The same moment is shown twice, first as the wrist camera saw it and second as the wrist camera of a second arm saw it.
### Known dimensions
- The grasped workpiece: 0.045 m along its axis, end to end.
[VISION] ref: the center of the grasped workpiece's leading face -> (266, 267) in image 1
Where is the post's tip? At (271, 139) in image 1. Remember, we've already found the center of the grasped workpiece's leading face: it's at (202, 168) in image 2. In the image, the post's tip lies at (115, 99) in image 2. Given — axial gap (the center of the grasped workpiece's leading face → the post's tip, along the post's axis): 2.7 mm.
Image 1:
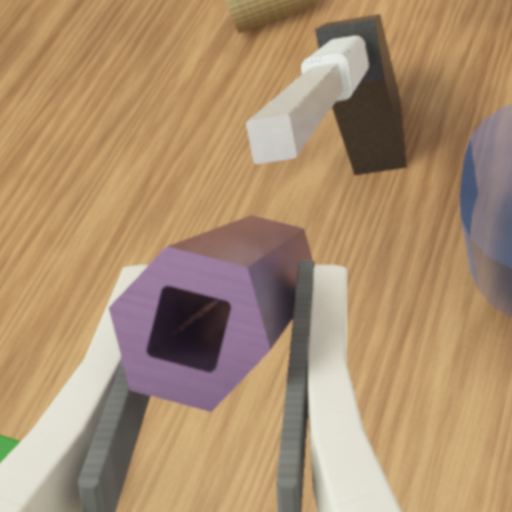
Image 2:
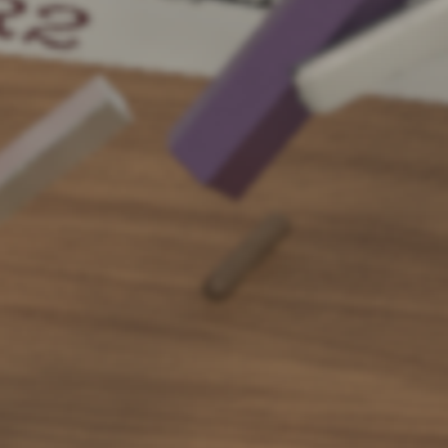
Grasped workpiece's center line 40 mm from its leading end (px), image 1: (200, 319)
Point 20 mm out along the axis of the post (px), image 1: (240, 173)
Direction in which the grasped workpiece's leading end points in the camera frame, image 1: [0.06, 0.05, 1.00]
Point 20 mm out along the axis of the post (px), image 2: (220, 16)
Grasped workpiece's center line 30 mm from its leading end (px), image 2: (327, 19)
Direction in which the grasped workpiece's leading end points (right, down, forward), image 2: [-0.63, 0.72, 0.30]
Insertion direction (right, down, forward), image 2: [-0.79, 0.58, 0.21]
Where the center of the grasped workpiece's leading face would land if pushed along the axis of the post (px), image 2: (188, 178)
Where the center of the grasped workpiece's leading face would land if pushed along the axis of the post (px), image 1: (270, 261)
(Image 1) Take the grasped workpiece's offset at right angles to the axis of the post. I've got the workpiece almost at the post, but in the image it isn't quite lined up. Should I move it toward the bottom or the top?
top
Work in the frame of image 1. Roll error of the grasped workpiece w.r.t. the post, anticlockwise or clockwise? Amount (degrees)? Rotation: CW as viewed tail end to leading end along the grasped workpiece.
Clockwise, 23°
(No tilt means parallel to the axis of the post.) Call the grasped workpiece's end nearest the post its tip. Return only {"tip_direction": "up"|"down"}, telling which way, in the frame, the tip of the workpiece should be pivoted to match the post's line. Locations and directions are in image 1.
{"tip_direction": "up"}
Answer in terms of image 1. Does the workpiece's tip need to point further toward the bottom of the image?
No
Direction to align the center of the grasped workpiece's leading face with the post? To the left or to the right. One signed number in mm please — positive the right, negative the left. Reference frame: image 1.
0.5
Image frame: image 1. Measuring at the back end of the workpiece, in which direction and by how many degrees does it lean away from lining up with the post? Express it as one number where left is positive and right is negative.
-2°
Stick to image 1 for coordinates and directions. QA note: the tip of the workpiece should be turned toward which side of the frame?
Right
